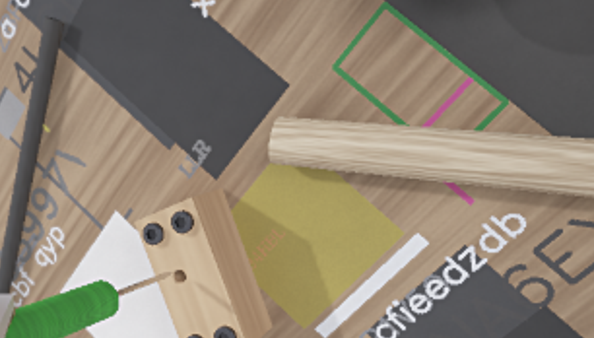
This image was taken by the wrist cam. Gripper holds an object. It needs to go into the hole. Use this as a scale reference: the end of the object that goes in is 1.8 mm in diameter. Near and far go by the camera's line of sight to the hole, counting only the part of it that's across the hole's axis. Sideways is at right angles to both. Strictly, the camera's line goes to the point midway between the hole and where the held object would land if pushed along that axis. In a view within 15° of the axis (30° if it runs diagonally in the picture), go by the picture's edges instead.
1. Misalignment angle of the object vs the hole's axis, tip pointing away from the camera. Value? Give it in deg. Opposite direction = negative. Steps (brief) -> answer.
Tip at x=171, y=273
50 mm back along its center line: x=61, y=315
If it were straight, that would be at x=77, y=319
The difference has a component of 12.7 px further from the camera
At about 3.3 px/mm, that's 12.7 / 3.3 = 3.8 mm
Its rear end leans asin(3.8 / 50) = 4° that way, so its tip points nearer to the camera
Final answer: -4
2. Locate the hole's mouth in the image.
x=179, y=276
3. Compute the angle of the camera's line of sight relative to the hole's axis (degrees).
29
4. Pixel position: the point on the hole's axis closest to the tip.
x=173, y=279
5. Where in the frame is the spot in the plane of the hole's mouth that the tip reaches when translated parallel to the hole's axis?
x=177, y=269
